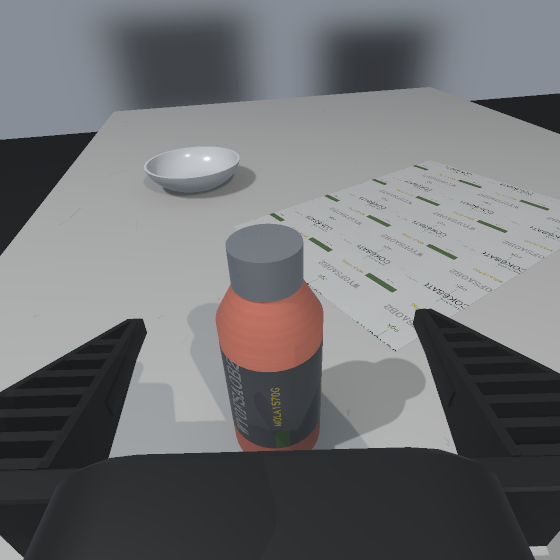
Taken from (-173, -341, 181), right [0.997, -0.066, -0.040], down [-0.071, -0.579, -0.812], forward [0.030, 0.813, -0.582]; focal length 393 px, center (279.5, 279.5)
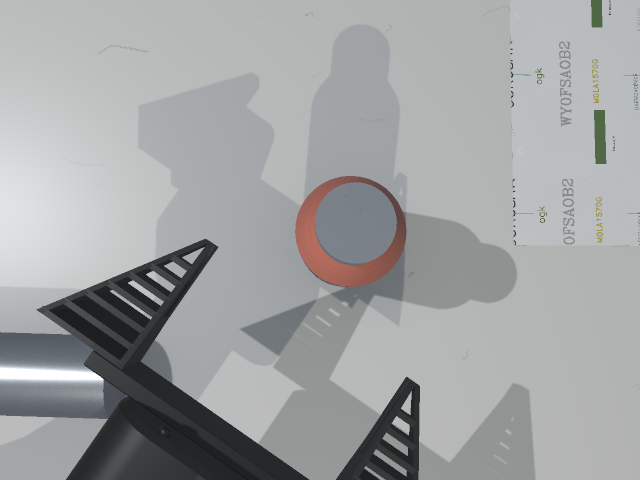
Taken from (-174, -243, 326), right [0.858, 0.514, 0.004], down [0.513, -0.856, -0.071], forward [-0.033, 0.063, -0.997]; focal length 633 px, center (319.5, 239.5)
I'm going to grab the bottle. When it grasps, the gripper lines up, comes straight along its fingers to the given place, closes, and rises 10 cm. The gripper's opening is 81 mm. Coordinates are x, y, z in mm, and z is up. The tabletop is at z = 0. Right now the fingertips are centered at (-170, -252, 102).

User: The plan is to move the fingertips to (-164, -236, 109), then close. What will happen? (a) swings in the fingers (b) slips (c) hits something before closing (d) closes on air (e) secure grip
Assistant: d

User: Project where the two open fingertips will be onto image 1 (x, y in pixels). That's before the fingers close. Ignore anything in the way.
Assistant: (170, 275) and (420, 266)

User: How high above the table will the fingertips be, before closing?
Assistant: 109 mm

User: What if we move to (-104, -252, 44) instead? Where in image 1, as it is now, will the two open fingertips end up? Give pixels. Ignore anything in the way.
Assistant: (349, 423) and (556, 417)

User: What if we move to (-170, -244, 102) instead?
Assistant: (150, 308) and (405, 299)

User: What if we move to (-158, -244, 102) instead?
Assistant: (190, 305) and (445, 296)

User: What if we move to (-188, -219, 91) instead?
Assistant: (125, 293) and (335, 285)

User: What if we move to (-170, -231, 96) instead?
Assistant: (162, 300) and (390, 292)

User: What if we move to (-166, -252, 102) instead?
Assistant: (159, 324) and (428, 315)

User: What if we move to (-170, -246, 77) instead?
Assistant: (165, 368) and (396, 361)
